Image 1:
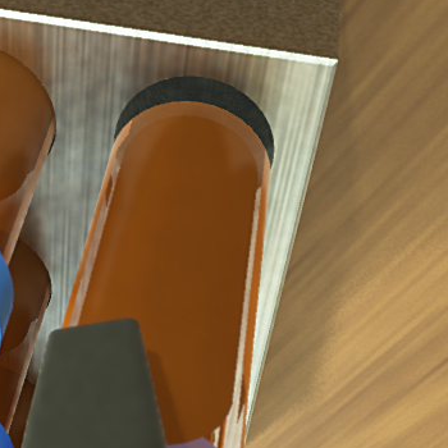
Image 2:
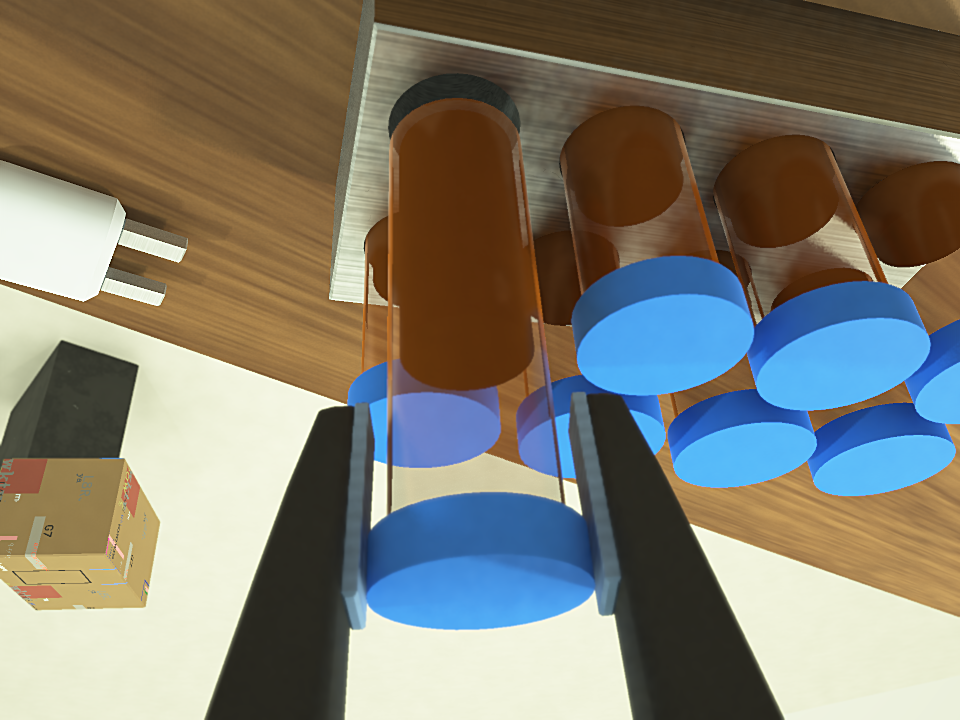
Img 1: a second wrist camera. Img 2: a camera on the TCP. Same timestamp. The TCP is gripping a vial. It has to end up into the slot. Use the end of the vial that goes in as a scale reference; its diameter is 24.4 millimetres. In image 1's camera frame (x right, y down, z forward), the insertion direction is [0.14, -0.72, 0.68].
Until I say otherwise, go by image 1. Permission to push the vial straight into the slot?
Yes. It's lined up and straight, so guide it straight in.

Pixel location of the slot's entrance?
[193, 148]

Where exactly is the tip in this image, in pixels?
[190, 168]

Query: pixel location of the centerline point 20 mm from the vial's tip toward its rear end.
[174, 252]

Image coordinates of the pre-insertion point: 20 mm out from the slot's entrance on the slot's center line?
[178, 228]

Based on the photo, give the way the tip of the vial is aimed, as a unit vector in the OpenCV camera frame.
[0.14, -0.72, 0.68]

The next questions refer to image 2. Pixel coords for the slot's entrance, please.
[454, 129]

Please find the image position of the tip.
[455, 148]

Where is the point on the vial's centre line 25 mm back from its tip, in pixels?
[461, 250]

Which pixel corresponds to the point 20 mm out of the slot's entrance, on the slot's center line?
[458, 205]

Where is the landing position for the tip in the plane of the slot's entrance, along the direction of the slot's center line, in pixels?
[454, 128]

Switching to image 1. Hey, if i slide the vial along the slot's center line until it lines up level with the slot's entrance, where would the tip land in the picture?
[194, 148]
